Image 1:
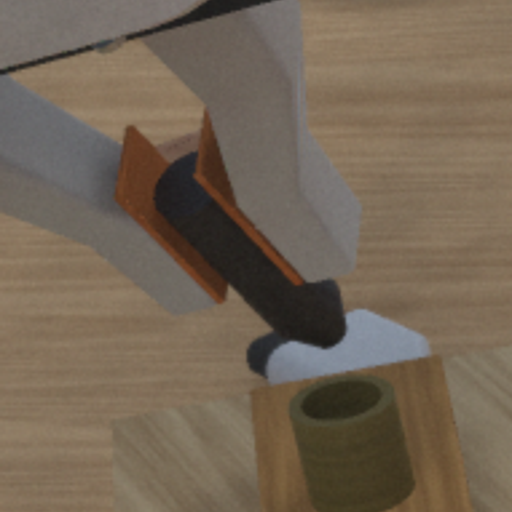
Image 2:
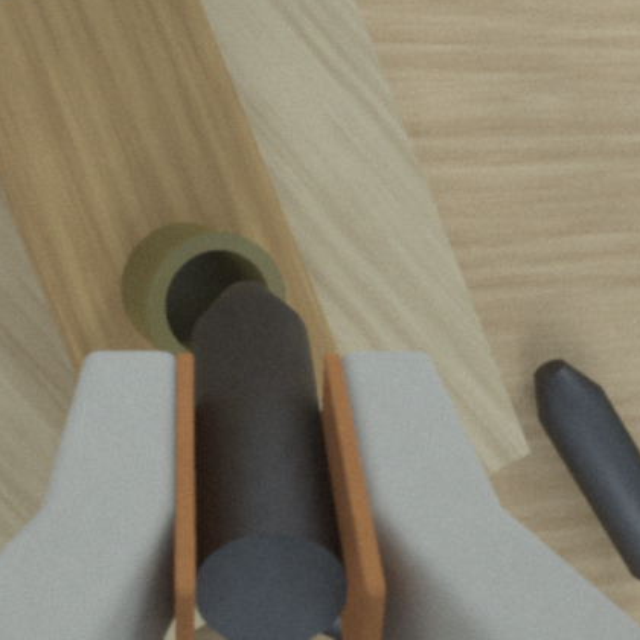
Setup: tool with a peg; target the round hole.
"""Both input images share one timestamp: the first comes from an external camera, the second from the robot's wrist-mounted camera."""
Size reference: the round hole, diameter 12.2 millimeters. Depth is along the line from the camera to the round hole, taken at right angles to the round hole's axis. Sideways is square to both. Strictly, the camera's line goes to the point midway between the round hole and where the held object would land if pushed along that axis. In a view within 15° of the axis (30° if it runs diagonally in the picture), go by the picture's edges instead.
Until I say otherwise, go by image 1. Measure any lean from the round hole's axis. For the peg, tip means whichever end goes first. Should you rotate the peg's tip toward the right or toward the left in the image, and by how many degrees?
Toward the left, 22°
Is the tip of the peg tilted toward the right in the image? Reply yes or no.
yes
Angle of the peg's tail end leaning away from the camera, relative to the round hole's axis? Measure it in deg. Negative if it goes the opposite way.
-20
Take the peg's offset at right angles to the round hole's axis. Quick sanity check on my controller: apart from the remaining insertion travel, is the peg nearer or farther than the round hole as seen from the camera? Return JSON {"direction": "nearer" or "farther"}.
{"direction": "farther"}
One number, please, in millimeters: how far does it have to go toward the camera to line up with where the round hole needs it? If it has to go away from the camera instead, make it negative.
+1.3 mm
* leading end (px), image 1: (330, 333)
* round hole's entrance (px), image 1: (341, 400)
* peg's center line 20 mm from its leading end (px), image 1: (258, 256)
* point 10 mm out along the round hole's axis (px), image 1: (327, 341)
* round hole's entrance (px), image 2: (218, 304)
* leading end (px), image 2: (246, 303)
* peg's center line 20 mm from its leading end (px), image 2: (257, 433)
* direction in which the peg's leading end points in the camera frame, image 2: [0.00, -0.41, 0.91]
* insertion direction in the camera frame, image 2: [-0.23, 0.03, 0.97]
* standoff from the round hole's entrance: 10.6 mm
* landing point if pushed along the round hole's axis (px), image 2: (219, 290)
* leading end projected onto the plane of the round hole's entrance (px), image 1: (345, 395)
